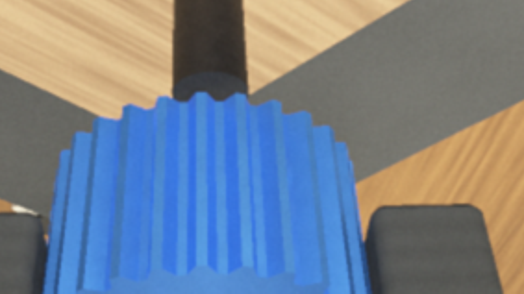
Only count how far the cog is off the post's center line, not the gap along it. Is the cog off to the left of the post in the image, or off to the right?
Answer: It's off to the left.
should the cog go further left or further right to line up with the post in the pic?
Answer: further right
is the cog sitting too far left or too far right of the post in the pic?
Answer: too far left
